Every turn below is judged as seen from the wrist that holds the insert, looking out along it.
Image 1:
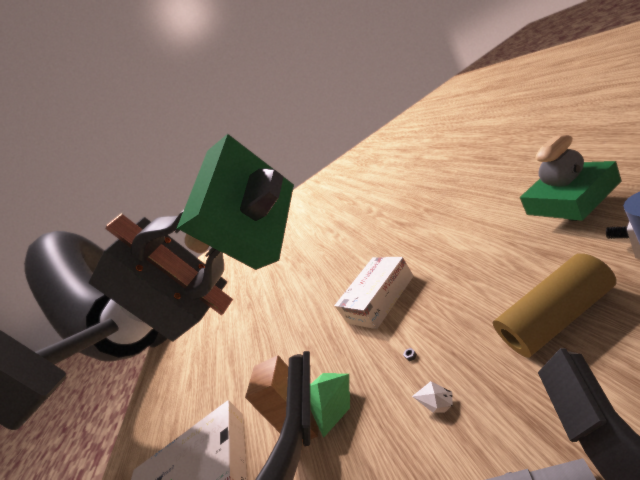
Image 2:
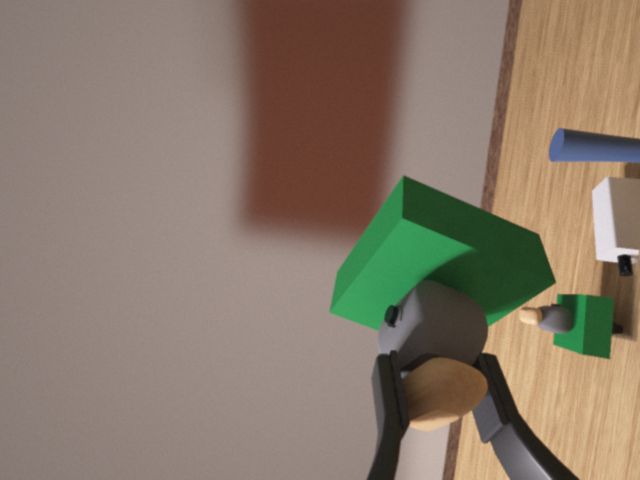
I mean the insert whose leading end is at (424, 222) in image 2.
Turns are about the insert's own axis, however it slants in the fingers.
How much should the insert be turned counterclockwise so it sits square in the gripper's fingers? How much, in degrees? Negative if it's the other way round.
19.8
